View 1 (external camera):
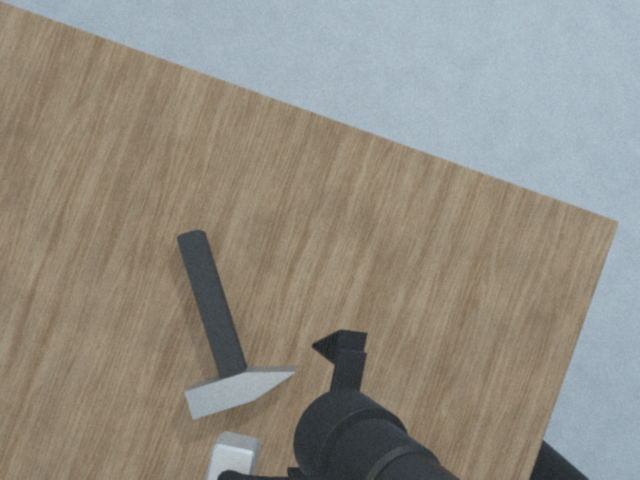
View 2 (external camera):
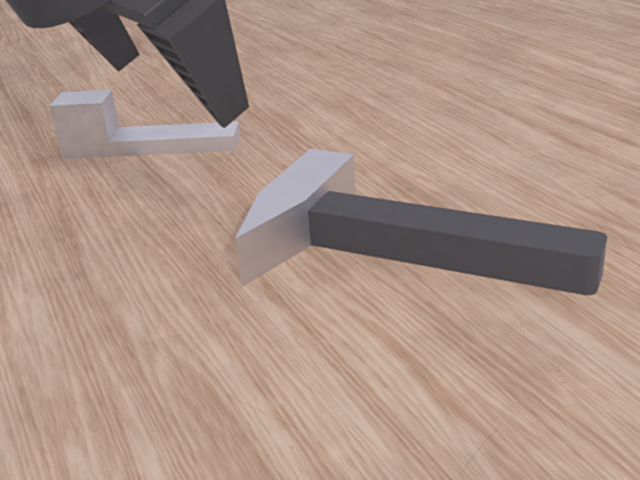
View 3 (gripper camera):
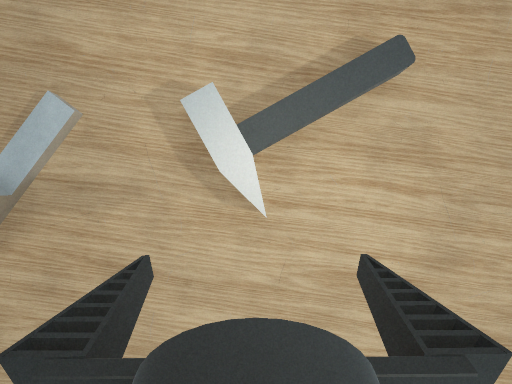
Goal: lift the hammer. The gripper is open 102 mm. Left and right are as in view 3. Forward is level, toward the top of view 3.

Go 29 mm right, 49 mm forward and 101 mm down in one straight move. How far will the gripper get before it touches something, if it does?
About 101 mm
